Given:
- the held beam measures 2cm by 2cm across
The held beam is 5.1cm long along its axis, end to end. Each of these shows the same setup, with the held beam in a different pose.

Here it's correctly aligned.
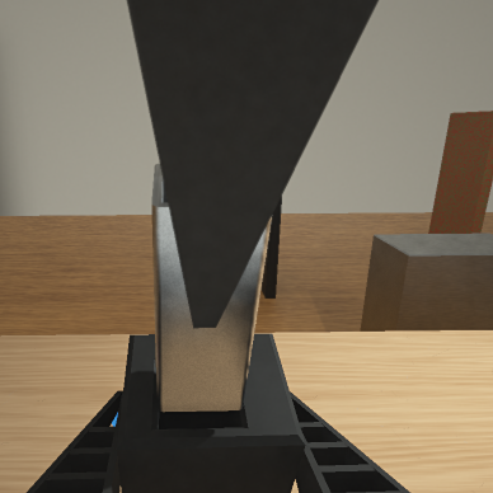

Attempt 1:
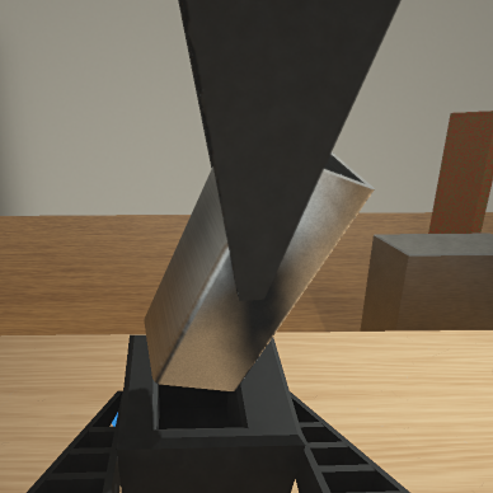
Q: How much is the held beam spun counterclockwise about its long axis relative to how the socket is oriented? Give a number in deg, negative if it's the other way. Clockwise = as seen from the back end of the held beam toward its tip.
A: 9

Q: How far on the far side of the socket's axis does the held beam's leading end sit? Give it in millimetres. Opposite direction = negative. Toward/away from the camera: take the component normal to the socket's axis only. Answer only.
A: -2.0

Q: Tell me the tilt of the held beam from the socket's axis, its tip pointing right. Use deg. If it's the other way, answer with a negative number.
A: -21

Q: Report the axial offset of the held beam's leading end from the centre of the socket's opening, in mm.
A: 15.5 mm

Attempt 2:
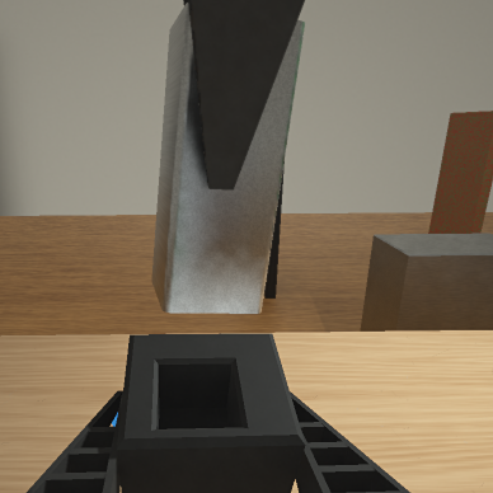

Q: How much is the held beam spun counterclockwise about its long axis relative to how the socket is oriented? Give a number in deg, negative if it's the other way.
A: 8

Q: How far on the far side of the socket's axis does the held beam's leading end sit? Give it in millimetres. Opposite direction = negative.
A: -0.1

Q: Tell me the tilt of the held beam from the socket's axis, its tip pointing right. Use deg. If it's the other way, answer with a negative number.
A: -3

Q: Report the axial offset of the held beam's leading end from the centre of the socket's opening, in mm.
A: 30.8 mm

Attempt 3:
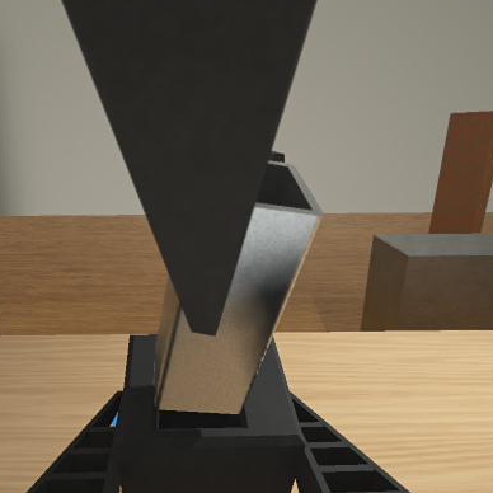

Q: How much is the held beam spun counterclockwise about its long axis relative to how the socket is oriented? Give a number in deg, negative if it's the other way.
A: 1

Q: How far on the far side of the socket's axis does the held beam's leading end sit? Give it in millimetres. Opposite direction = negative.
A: -2.5

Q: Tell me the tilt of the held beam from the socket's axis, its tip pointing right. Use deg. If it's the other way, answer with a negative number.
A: -9

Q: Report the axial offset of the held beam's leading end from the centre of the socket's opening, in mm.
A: 8.4 mm

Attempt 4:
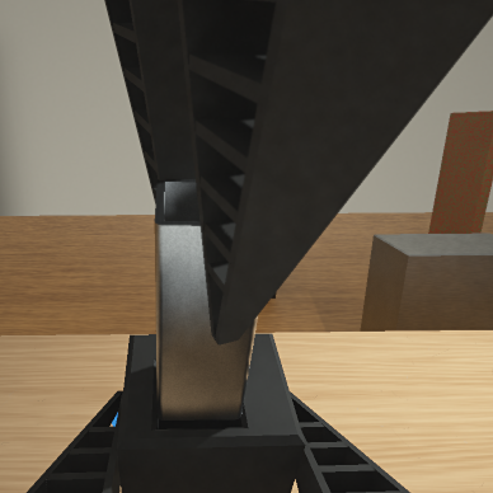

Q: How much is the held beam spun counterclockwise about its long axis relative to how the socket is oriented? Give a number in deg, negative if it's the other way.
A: 0

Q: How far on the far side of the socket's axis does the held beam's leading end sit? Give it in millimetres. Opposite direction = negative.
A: 0.0

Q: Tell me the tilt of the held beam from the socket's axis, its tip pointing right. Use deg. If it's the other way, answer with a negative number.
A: -1

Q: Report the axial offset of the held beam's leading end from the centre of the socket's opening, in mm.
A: 1.7 mm

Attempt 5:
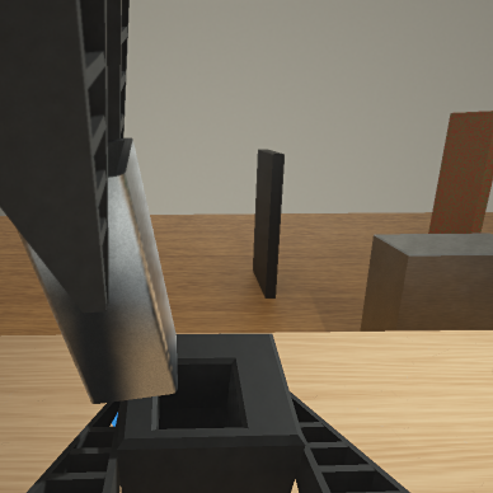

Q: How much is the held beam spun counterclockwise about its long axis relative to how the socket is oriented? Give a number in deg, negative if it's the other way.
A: 0

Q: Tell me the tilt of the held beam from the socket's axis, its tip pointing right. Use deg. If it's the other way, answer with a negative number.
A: 10

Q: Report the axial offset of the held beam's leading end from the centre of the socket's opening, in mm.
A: 8.9 mm

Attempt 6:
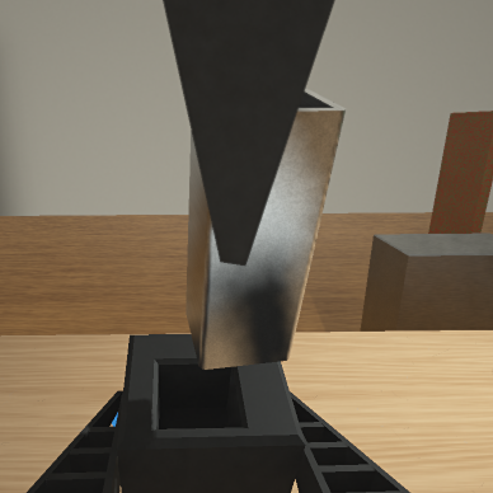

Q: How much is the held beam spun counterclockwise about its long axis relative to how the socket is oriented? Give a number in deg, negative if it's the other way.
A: 7

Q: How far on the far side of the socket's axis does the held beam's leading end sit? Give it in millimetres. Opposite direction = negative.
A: 1.0

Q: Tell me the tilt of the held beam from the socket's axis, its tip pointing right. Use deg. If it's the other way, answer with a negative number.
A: 0

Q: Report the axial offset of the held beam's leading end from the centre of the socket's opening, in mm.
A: 20.0 mm

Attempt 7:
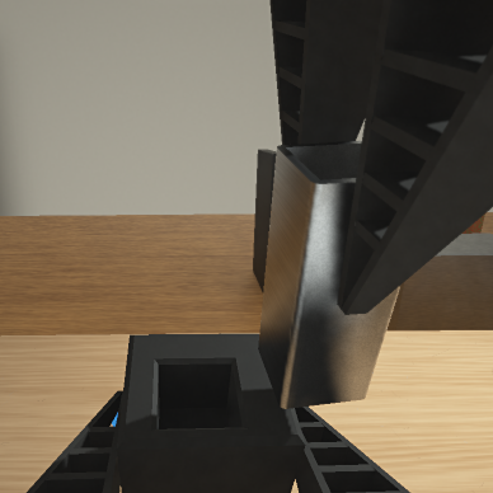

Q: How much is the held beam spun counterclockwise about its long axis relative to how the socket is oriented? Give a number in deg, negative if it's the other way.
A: 5

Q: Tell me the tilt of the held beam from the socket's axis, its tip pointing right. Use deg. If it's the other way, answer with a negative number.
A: 3

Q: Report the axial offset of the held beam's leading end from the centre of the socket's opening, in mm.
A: 10.7 mm
